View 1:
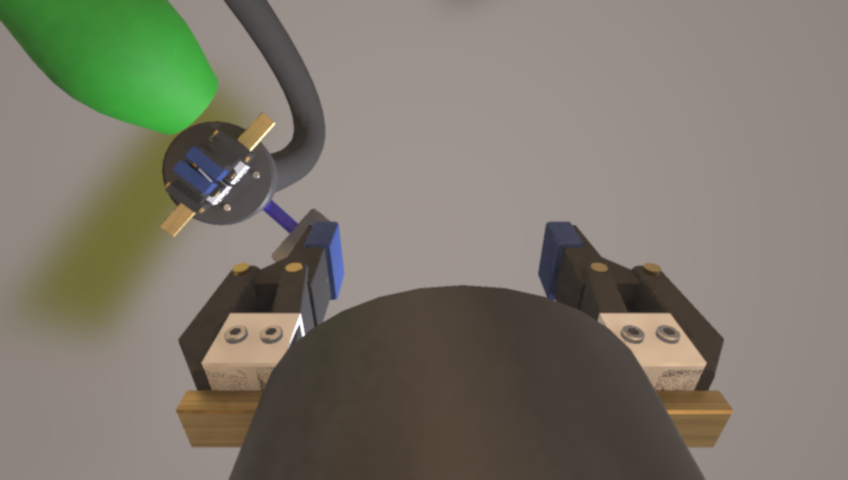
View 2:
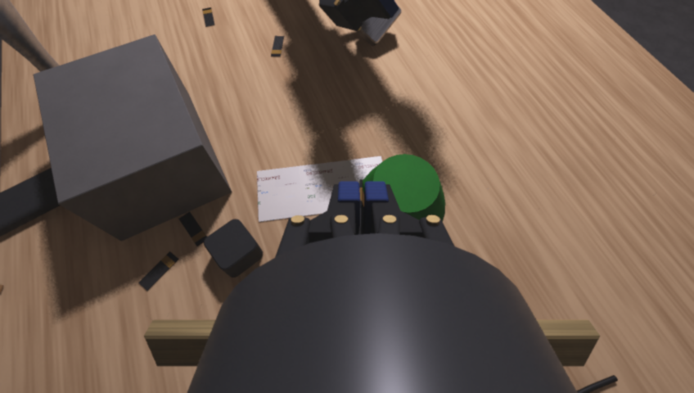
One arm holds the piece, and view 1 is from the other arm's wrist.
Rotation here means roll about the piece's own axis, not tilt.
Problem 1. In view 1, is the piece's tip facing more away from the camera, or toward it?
Toward
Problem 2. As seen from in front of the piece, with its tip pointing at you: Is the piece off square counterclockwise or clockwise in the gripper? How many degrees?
Clockwise, 10°
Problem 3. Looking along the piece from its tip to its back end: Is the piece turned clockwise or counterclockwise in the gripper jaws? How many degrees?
Clockwise, 10°
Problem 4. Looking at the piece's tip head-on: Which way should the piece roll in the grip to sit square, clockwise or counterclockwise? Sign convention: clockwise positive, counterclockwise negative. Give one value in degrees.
-10
